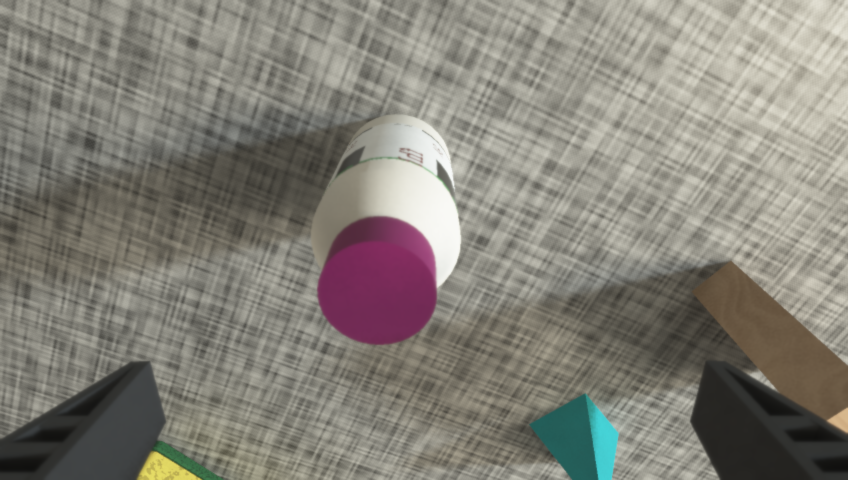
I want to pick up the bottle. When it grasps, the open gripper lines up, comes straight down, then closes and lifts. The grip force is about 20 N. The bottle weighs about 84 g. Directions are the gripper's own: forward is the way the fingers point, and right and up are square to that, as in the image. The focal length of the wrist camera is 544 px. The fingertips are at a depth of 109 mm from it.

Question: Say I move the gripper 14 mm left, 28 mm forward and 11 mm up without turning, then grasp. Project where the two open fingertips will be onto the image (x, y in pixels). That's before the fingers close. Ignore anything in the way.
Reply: [142, 277] and [593, 276]

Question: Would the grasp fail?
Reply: No.

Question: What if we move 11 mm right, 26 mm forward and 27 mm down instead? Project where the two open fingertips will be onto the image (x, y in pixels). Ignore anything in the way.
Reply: [263, 405] and [672, 405]

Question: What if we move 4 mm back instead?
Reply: [149, 406] and [706, 405]

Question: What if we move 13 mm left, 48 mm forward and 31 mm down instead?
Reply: [208, 366] and [562, 366]

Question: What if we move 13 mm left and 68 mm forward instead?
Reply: [214, 245] and [557, 244]

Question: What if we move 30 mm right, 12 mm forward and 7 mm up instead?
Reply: [316, 328] and [819, 327]

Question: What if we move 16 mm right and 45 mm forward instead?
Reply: [288, 281] and [680, 280]

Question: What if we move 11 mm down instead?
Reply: [169, 434] and [686, 433]
